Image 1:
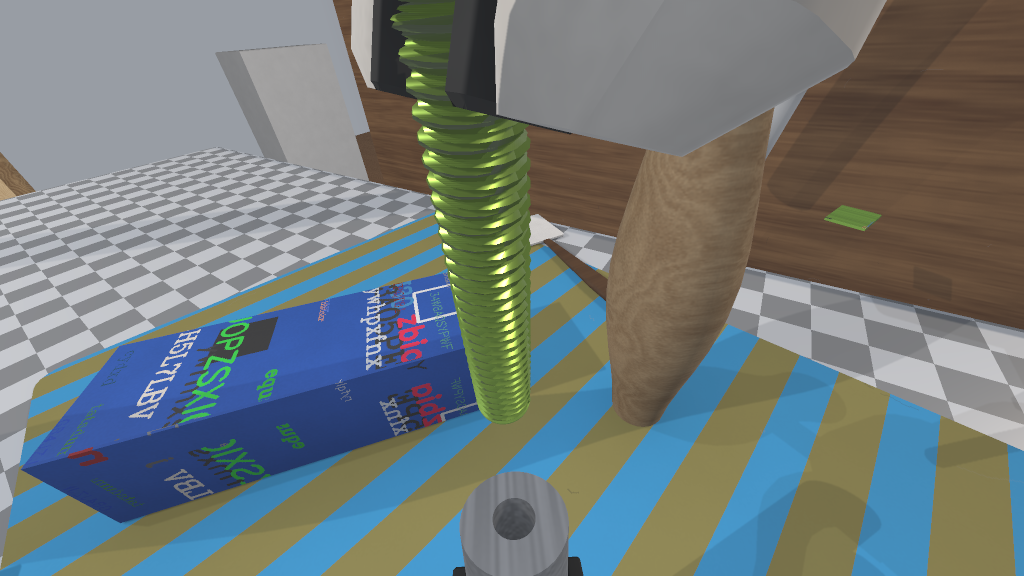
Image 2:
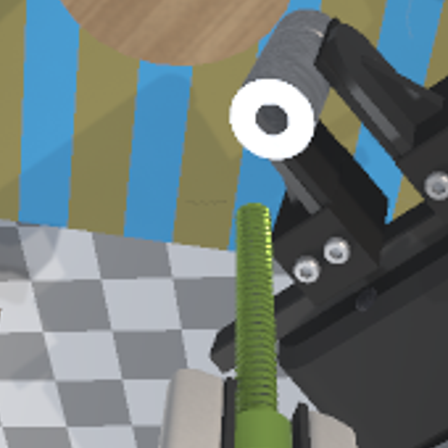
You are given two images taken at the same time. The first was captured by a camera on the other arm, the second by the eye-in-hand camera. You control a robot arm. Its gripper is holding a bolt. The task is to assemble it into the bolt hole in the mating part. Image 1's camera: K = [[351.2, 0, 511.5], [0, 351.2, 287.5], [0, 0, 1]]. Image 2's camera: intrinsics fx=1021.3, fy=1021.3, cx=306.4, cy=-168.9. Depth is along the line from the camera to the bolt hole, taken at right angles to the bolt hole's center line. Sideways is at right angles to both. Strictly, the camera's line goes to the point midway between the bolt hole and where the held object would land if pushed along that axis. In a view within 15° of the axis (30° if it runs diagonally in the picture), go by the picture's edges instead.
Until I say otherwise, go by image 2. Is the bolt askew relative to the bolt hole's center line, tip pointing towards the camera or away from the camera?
Towards
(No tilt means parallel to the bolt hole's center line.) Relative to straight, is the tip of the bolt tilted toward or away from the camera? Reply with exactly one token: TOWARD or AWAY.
TOWARD
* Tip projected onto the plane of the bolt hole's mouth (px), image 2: [286, 139]
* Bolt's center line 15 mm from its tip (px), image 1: [493, 310]
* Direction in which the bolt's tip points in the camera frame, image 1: [0.04, 0.70, 0.71]
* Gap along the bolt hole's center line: 2.56 cm
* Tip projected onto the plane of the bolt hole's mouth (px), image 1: [514, 550]
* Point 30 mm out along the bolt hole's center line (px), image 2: [229, 205]
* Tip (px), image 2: [253, 213]
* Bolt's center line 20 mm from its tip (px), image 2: [255, 324]
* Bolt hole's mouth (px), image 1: [514, 517]
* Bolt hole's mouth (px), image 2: [271, 119]
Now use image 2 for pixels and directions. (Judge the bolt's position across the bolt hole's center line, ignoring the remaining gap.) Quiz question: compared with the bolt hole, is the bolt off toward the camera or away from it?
Away from it
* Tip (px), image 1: [504, 399]
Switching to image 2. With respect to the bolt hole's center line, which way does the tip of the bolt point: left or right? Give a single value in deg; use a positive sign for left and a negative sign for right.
20
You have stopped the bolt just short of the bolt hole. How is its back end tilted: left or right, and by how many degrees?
Right, 20°
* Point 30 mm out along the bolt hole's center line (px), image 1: [503, 343]
